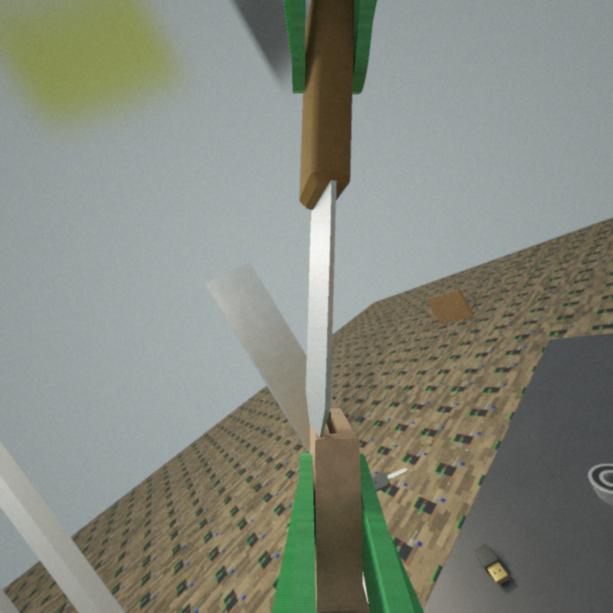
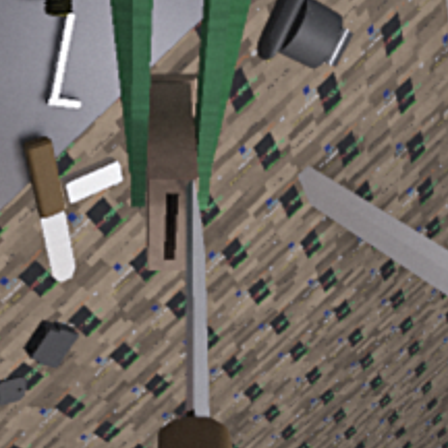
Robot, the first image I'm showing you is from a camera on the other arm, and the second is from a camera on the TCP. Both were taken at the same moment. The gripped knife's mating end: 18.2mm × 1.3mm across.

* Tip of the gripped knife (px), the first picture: (315, 430)
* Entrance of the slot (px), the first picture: (330, 421)
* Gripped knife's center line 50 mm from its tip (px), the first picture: (321, 237)
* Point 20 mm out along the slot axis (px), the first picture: (329, 351)
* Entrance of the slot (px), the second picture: (170, 228)
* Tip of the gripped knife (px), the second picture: (195, 197)
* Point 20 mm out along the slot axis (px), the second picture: (173, 293)
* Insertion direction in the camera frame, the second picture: [0.01, -0.77, 0.63]
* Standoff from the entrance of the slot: 0.7 mm
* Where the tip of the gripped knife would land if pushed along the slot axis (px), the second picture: (195, 195)
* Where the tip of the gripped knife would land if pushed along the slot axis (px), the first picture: (315, 433)
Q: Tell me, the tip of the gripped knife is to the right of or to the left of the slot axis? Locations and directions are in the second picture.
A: Right
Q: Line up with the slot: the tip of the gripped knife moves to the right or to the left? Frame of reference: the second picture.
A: Left
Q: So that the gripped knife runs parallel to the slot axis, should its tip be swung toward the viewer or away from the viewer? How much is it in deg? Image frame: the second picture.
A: Toward, 1°
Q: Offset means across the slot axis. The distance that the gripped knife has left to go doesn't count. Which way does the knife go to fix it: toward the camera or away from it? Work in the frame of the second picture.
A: Away from the camera, 8.8 mm.
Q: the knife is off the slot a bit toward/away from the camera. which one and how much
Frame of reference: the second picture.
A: toward, 8.8 mm
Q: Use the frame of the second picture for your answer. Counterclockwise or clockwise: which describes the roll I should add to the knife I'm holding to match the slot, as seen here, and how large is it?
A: Clockwise, 12°.
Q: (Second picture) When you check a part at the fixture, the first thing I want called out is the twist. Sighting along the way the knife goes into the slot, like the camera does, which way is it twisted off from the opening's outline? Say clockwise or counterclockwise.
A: counterclockwise
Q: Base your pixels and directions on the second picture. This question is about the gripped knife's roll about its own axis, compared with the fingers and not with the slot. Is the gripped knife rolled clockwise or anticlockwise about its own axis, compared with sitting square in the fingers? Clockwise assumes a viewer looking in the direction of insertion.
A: Anticlockwise
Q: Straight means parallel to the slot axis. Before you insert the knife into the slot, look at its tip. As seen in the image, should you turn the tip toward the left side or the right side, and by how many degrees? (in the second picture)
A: The left side, 2 degrees
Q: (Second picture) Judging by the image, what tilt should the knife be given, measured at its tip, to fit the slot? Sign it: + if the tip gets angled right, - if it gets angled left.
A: -2°
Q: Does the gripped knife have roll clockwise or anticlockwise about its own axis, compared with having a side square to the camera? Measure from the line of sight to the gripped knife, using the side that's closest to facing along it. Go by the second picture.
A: Anticlockwise
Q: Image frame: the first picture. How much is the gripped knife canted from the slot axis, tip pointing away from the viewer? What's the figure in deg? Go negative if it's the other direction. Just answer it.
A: 1
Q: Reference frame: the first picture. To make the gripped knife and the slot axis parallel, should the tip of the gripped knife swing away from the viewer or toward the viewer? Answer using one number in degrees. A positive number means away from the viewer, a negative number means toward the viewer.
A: -1
